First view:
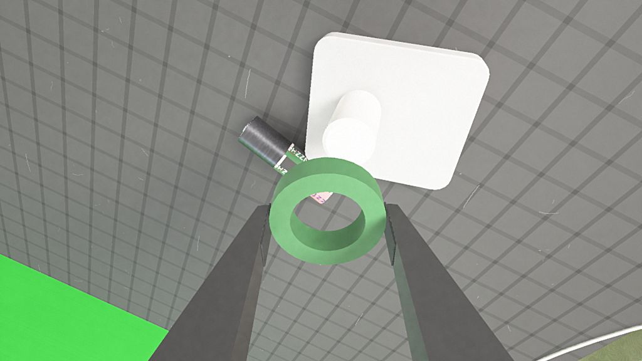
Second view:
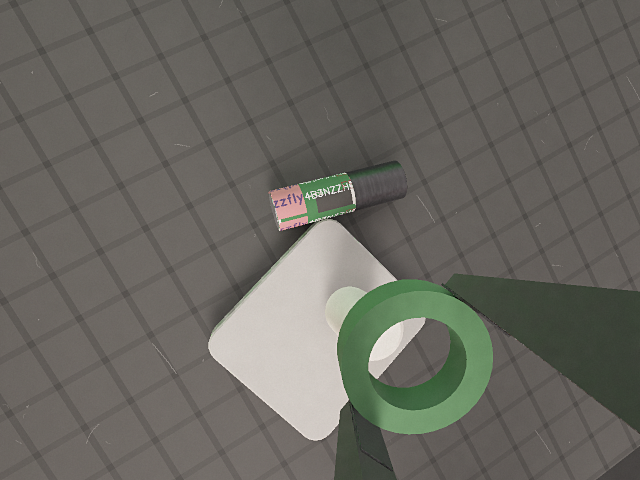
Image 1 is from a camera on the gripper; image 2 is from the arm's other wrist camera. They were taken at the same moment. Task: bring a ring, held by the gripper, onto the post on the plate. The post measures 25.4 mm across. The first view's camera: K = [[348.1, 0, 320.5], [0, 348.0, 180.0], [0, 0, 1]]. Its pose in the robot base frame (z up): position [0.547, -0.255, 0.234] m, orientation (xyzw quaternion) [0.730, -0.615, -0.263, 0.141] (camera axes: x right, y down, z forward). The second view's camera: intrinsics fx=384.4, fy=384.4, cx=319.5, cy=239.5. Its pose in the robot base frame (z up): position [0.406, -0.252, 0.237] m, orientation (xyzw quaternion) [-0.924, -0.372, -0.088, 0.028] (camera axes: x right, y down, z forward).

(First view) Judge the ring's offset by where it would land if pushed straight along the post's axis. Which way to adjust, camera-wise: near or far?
Near.
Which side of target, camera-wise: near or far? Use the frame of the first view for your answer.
Far.
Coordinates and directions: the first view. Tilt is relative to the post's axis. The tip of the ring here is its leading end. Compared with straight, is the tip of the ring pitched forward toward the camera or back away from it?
The tip is pitched back away from the camera.
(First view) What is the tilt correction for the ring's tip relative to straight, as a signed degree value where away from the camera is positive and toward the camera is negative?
-3°
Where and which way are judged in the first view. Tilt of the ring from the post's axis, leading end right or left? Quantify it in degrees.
Left, 11 deg
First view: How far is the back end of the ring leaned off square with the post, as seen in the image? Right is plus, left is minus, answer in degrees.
11°
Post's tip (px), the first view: (347, 144)
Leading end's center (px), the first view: (327, 204)
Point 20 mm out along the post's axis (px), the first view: (341, 165)
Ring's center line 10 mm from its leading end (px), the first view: (327, 220)
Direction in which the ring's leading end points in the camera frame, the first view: [0.01, -0.54, 0.84]
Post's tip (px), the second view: (376, 331)
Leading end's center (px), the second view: (406, 346)
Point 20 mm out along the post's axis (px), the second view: (394, 345)
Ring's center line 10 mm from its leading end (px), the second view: (416, 362)
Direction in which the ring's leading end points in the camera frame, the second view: [-0.06, -0.17, 0.98]
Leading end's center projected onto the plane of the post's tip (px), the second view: (366, 318)
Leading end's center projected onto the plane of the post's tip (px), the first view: (343, 156)
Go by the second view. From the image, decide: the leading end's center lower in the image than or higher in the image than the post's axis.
Higher
